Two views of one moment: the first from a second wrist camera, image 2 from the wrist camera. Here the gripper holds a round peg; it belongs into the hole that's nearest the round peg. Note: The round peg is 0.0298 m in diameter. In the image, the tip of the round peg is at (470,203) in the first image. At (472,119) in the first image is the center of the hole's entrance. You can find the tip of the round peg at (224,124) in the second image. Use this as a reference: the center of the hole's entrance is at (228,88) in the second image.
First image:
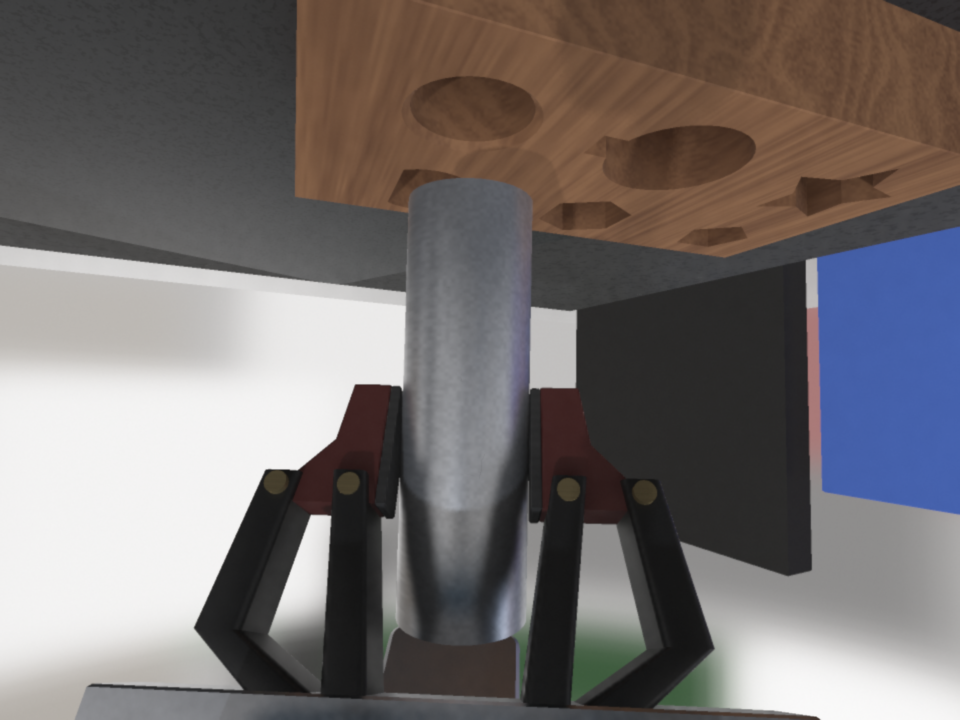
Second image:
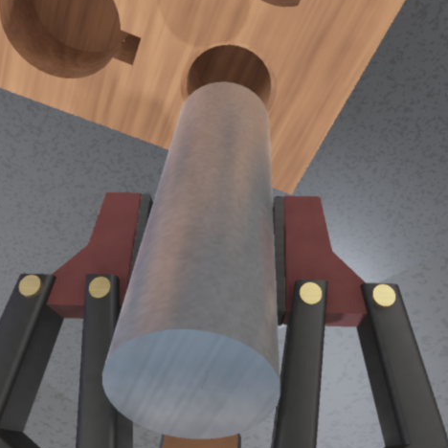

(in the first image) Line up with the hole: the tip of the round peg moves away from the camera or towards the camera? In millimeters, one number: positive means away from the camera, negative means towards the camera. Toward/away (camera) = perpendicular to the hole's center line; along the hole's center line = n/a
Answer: +3

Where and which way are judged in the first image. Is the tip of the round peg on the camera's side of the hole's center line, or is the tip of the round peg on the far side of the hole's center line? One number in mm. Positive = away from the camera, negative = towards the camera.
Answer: -3
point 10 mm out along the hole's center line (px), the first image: (471,157)
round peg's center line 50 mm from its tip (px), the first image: (466,410)
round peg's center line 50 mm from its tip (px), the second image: (212,217)
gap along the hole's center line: 23 mm
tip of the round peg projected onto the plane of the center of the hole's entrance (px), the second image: (227,95)
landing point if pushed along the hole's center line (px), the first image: (473,112)
